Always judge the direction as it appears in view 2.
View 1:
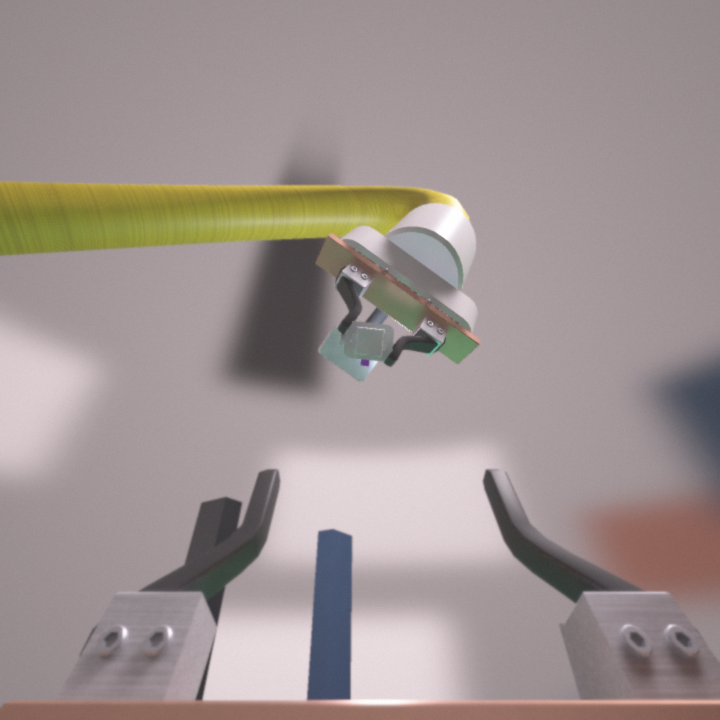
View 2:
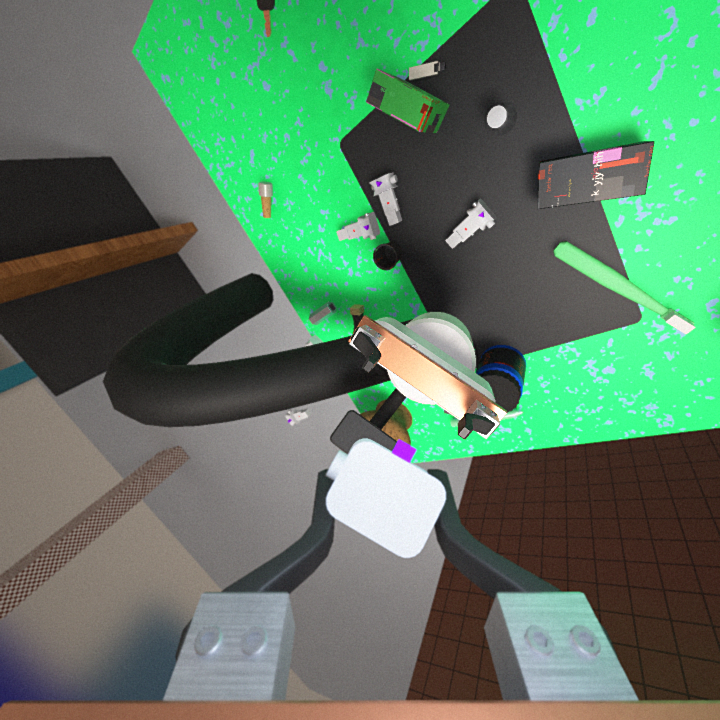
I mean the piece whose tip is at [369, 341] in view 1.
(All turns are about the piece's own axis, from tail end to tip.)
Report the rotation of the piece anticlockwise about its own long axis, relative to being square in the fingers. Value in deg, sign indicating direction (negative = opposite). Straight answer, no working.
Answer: -29
